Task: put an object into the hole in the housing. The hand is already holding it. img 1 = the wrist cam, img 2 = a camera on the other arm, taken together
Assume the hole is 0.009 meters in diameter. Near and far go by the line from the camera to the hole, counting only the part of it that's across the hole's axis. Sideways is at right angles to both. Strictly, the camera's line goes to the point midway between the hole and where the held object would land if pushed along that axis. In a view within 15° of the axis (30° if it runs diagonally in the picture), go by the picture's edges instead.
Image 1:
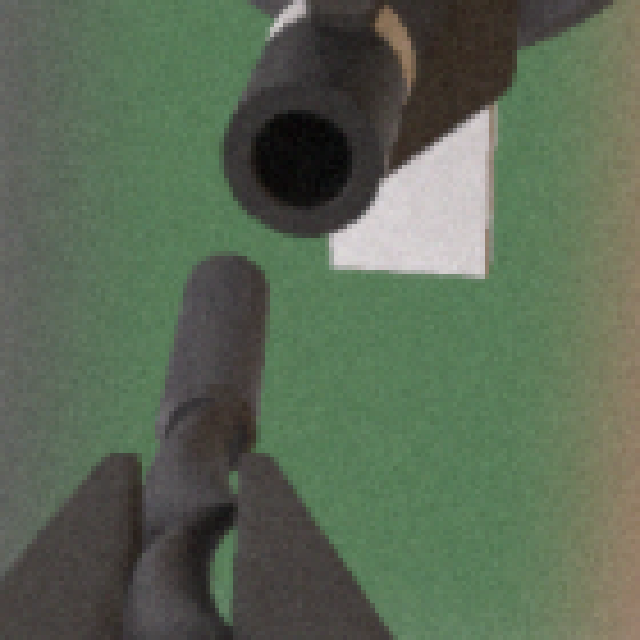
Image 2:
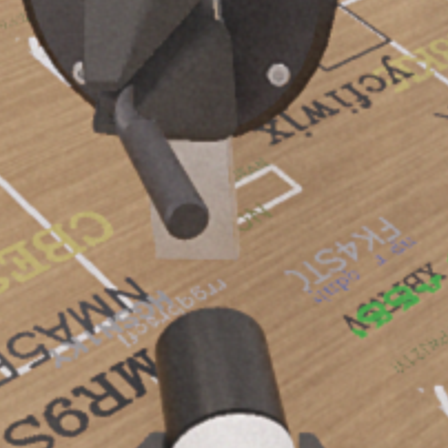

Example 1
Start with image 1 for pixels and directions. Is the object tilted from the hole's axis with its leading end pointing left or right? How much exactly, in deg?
4 deg left

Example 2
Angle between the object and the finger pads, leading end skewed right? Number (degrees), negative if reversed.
0

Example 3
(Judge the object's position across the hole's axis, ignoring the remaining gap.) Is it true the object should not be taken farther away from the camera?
Yes

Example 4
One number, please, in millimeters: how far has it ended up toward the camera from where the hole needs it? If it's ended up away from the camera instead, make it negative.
-0.9 mm

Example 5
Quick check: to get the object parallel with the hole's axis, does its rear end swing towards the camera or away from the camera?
away
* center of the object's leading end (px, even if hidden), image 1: (227, 291)
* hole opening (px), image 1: (302, 161)
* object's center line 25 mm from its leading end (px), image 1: (210, 408)
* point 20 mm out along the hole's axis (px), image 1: (264, 262)
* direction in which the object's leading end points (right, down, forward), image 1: [-0.01, -0.45, 0.90]
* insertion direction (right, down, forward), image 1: [0.13, -0.57, 0.81]
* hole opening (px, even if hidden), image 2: (211, 350)
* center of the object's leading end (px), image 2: (188, 220)
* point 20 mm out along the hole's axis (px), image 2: (192, 254)
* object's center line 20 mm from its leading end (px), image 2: (155, 162)
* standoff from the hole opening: 25.2 mm
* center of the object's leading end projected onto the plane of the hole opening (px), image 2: (211, 339)
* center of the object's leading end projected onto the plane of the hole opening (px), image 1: (279, 162)

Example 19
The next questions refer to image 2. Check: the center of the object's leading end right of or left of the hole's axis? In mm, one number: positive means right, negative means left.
0.3
